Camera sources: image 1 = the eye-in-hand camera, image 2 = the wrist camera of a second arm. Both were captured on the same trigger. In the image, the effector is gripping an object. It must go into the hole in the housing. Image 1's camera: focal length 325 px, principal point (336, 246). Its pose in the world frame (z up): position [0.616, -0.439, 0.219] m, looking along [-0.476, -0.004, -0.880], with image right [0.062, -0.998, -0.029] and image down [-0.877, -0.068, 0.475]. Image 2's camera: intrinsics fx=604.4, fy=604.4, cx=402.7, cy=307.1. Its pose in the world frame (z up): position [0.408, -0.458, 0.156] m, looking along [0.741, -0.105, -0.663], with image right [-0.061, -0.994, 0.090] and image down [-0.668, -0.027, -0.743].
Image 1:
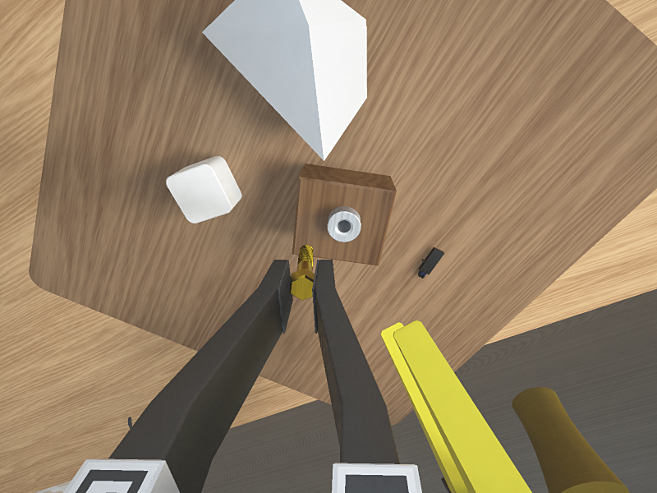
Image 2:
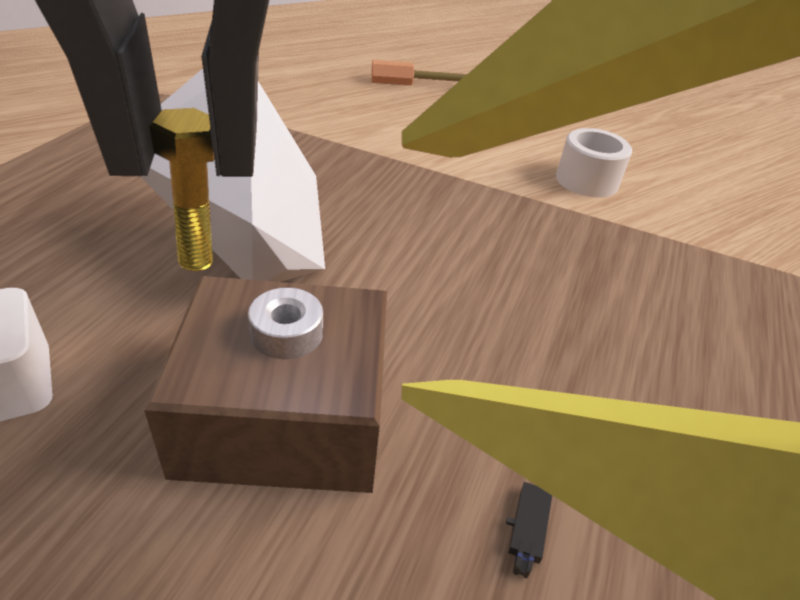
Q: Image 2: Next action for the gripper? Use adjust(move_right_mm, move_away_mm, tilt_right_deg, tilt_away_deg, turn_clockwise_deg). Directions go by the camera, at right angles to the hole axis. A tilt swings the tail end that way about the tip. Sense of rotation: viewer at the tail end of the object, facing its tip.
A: adjust(21.1, 2.0, -4, 0, 0)
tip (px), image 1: (306, 250)
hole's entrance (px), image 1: (344, 227)
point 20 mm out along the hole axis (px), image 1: (343, 242)
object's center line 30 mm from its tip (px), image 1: (304, 281)
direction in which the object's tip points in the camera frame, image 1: [-0.05, -0.47, 0.88]
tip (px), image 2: (195, 262)
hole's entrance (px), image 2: (285, 310)
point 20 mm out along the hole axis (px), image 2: (282, 252)
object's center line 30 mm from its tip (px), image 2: (187, 148)
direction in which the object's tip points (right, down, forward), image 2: [-0.16, 0.75, 0.64]
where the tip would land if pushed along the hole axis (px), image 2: (206, 324)
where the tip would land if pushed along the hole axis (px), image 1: (310, 234)
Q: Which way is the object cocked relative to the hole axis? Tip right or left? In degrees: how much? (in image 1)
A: left, 4°
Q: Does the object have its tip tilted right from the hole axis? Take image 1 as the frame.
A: no
